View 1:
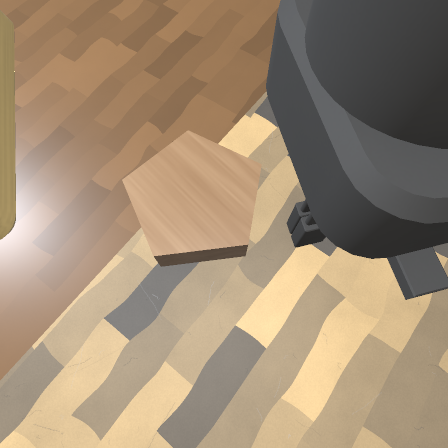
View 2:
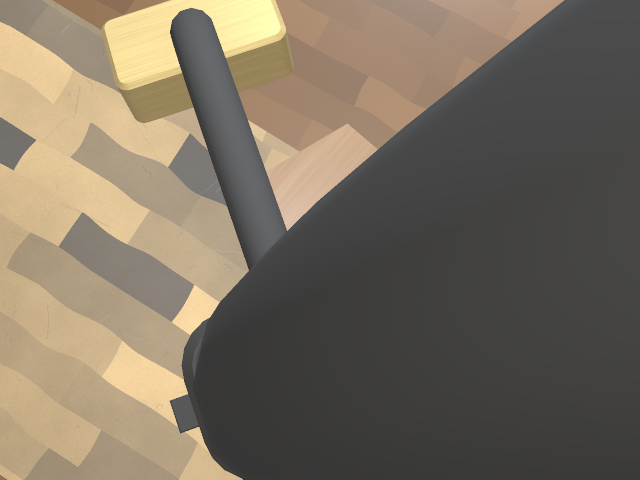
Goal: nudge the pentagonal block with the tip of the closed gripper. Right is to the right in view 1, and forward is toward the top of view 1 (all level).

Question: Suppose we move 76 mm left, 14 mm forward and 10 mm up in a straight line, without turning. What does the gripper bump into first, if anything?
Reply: The pentagonal block
